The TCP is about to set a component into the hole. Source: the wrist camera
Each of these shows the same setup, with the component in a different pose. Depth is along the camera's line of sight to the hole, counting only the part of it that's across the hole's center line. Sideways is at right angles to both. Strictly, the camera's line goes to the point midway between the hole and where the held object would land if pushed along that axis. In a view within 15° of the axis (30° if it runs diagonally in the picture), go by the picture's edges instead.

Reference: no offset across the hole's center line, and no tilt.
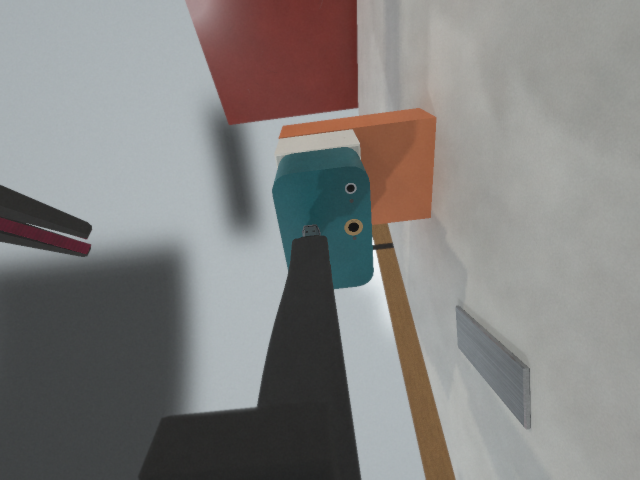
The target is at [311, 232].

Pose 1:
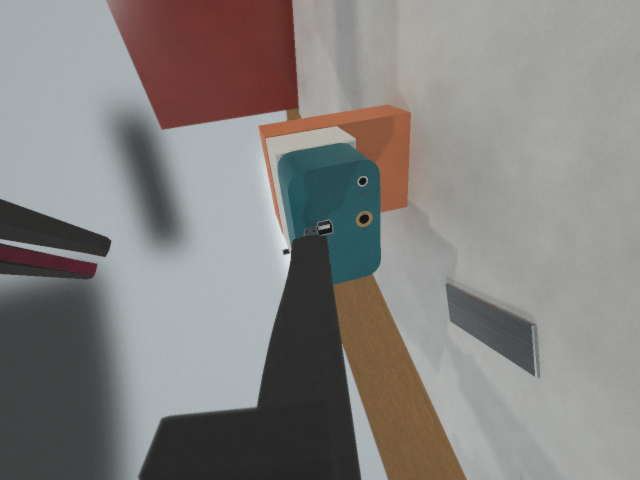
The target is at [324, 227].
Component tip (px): [311, 232]

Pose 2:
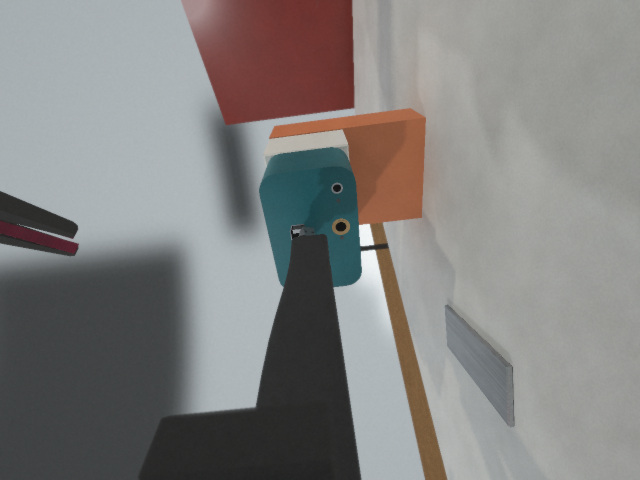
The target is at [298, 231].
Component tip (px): [306, 232]

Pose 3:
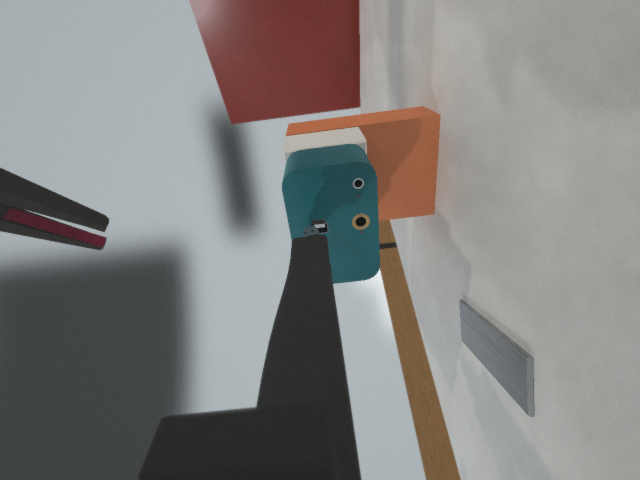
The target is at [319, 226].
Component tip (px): [311, 232]

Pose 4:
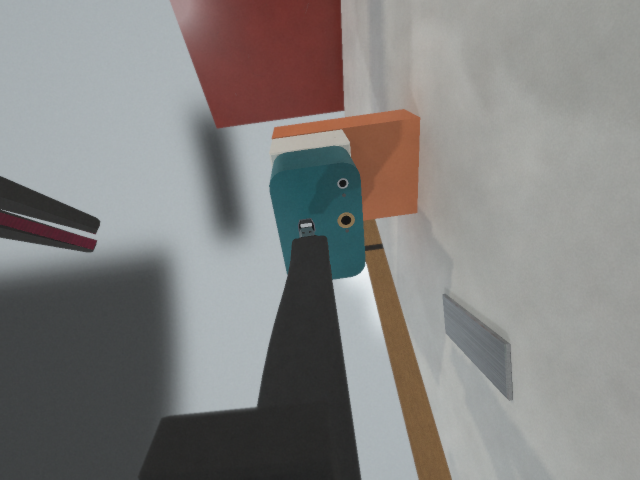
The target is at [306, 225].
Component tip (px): [306, 233]

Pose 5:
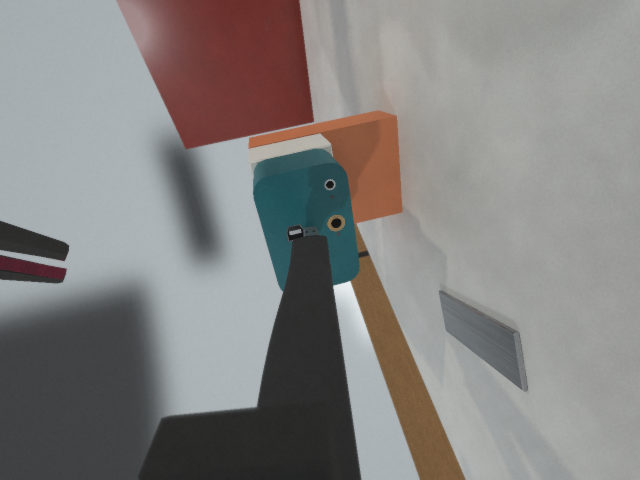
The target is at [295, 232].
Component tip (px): [311, 232]

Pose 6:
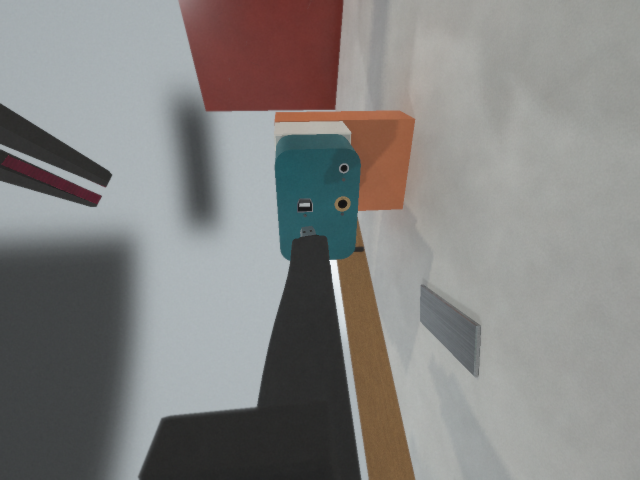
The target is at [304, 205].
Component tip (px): [307, 232]

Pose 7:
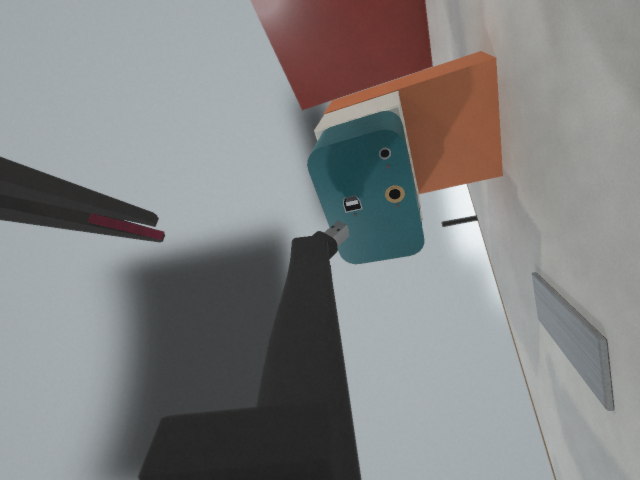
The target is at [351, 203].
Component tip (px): [343, 227]
